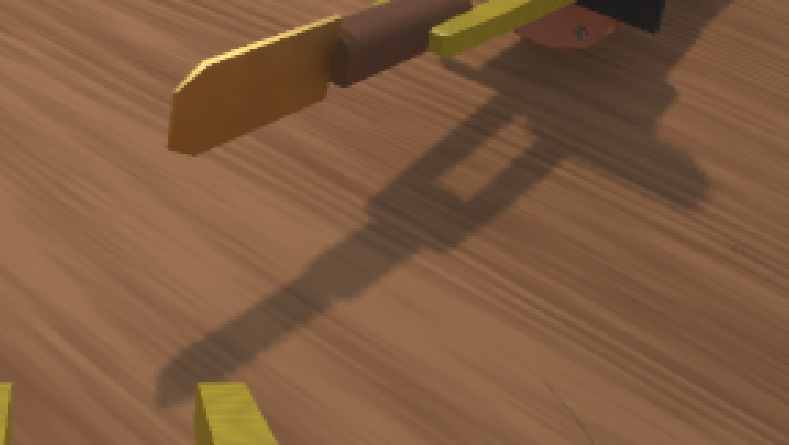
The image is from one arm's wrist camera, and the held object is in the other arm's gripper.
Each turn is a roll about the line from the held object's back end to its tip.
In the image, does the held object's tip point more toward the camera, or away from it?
toward
